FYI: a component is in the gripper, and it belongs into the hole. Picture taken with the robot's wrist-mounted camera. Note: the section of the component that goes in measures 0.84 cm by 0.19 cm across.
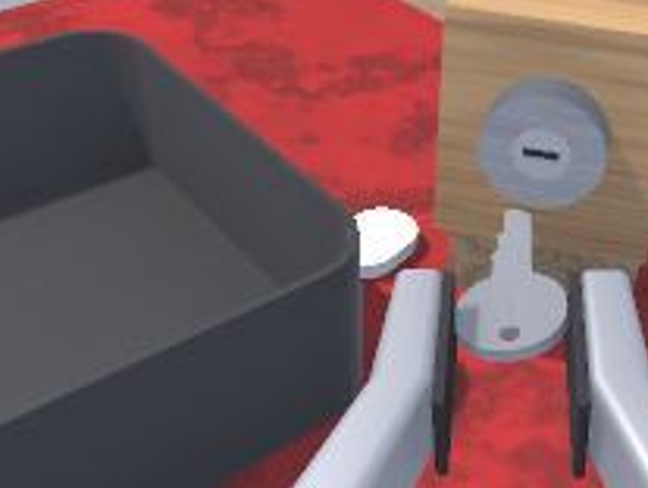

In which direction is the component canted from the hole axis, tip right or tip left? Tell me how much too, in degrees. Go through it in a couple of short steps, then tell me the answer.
Tip at (511, 212)
30 mm back along its center line: (511, 303)
If it were straight, that would be at (486, 300)
The difference has a component of 25.2 px right
At about 5.14 px/mm, that's 25.2 / 5.14 = 4.9 mm
Its back end leans asin(4.9 / 30) = 9° that way, so its tip points left
So: Left, 9°
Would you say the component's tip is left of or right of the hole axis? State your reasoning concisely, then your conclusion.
Tip at (511, 212), hole at (540, 154)
Gap along the axis ≈ 26.4 mm
Pushed straight in, it lands at (530, 150)
Its miss has a component of 11.4 px left
Scale that way ≈ 4.17 px/mm
Offset = 11.4 / 4.17 = 2.7 mm
So: Left
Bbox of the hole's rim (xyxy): [522, 147, 559, 161]
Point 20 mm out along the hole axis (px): (528, 200)
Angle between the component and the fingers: 0°
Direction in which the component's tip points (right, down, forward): [0.06, -0.64, 0.77]
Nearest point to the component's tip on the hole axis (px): (523, 217)
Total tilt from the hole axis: 9°
